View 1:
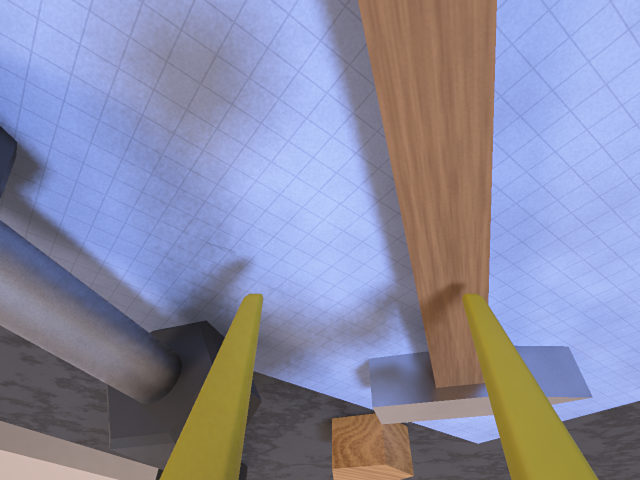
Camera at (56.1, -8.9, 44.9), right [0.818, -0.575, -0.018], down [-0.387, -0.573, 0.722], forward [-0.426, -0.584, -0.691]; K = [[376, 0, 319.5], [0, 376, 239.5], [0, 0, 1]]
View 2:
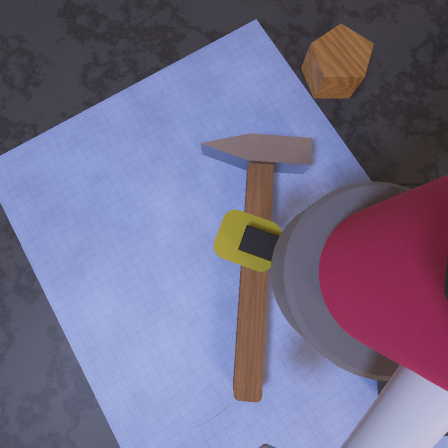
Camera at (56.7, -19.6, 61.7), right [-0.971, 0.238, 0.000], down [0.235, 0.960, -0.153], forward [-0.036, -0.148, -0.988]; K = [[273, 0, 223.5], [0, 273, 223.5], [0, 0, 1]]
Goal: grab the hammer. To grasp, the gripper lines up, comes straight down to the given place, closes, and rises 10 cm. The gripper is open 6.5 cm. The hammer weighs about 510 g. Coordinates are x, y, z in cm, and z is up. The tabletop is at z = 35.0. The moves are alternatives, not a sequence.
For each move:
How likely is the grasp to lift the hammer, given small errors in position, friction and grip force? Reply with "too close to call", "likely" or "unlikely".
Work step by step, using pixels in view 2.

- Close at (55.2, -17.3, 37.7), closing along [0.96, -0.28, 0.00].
Open fingertips: (209, 286) and (284, 289)
Their height above the table: 2.7 cm
Way in: clear.
Between the pads: nothing. They close 0.7 cm short of it.
Answer: unlikely

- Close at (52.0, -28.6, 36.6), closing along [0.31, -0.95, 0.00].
Open fingertips: (232, 136) and (268, 190)
Their height above the table: 1.6 cm
Way in: a finger hits the hammer at (270, 194).
Answer: unlikely
